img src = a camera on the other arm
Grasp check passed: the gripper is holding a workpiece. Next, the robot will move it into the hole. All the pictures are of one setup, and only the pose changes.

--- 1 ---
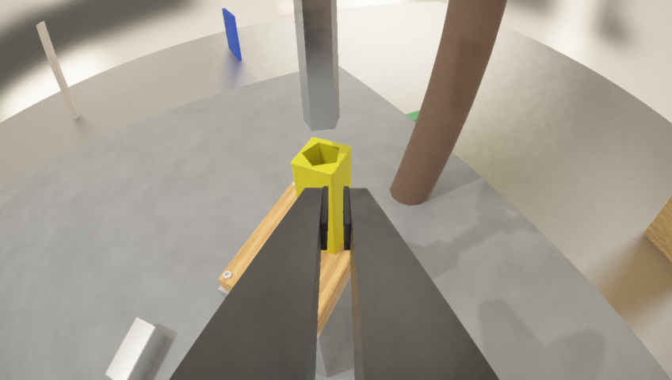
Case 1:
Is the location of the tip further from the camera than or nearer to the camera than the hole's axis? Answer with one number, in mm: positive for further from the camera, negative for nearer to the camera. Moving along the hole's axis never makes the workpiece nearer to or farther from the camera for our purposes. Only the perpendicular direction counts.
1.9
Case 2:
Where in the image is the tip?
(322, 121)
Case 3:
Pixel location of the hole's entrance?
(321, 153)
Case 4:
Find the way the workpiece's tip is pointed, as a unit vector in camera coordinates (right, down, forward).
[0.02, 0.71, 0.70]

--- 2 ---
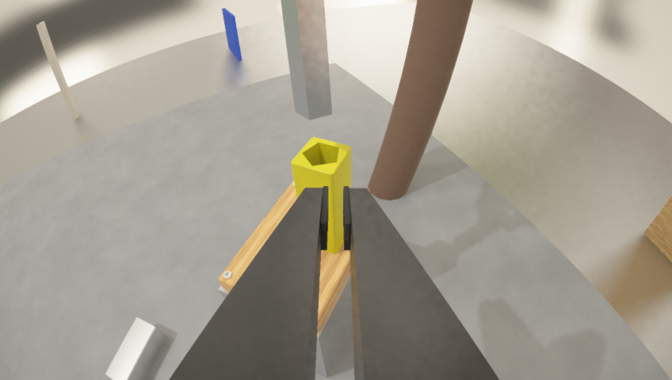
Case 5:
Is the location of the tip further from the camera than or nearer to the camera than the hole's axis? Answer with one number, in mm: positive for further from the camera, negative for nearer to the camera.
-0.5
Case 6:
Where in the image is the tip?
(315, 110)
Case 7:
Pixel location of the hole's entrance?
(321, 153)
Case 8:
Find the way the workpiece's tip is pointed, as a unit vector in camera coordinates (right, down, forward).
[0.05, 0.73, 0.68]

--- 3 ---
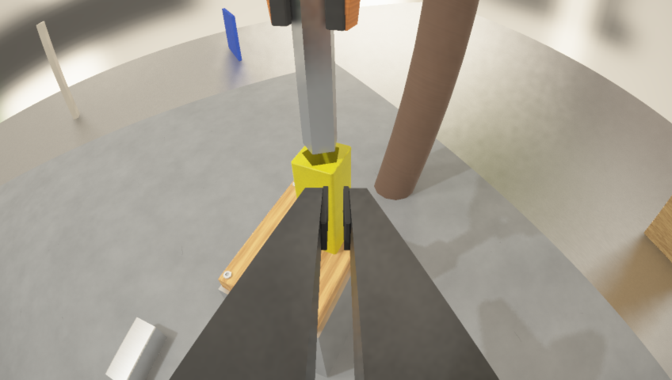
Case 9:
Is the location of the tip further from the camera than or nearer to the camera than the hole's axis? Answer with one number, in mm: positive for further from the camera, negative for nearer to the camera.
0.0
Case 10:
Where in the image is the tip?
(321, 143)
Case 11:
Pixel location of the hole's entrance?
(321, 153)
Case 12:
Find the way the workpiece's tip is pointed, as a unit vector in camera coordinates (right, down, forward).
[0.02, 0.71, 0.70]

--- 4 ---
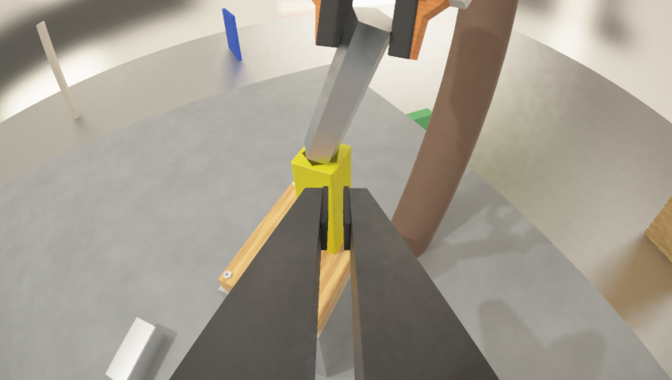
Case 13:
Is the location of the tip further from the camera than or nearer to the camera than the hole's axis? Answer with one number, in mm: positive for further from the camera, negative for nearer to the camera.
-2.0
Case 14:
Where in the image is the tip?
(319, 150)
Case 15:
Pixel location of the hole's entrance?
(321, 153)
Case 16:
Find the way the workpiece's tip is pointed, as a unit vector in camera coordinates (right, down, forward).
[-0.29, 0.52, 0.80]
